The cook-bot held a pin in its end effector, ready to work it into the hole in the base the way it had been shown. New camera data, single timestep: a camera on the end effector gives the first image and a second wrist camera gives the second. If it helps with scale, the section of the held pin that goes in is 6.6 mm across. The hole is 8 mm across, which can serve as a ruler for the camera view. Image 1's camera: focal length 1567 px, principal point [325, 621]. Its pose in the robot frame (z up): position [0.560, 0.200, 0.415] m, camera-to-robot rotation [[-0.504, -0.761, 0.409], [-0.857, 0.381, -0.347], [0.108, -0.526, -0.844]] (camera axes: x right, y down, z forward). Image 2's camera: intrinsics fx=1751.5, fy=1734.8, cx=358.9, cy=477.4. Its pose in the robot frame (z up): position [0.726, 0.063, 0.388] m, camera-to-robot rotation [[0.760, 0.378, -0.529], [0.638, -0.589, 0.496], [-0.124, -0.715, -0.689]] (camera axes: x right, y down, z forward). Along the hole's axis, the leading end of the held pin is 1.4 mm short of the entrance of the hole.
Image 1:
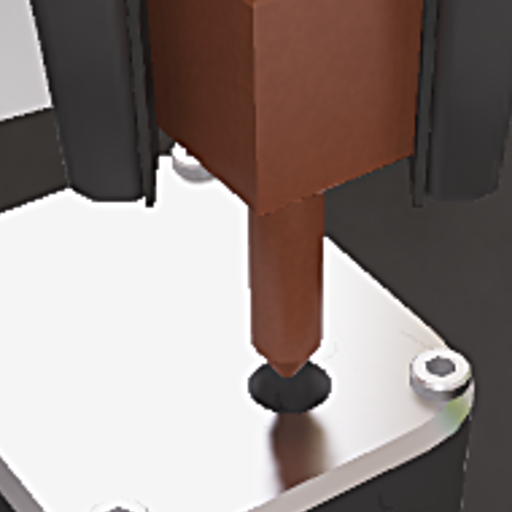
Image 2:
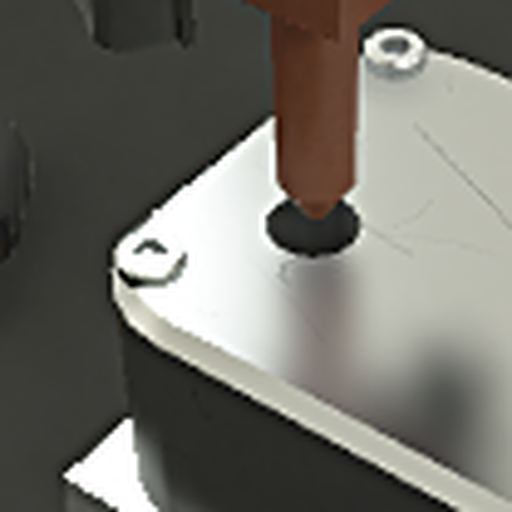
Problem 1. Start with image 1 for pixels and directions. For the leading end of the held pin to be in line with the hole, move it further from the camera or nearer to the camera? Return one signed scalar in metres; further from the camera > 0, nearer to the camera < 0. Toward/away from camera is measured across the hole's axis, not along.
0.000
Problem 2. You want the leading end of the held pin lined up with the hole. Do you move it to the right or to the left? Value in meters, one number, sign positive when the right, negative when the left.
0.000
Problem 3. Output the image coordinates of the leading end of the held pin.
[286, 372]
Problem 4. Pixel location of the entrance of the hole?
[289, 385]
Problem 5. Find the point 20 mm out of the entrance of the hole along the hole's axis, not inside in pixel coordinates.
[287, 202]
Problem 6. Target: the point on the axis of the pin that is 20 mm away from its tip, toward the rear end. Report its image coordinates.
[285, 186]
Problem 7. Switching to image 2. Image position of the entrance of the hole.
[312, 224]
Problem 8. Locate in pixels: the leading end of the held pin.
[316, 213]
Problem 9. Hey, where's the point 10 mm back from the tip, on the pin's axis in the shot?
[316, 116]
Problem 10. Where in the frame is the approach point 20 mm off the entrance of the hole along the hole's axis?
[312, 22]
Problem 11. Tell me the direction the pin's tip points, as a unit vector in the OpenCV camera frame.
[-0.01, 0.64, 0.76]
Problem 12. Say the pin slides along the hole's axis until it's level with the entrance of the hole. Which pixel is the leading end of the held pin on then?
[316, 226]
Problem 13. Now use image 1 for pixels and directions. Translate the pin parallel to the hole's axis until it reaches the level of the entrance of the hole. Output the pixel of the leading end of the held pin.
[286, 383]
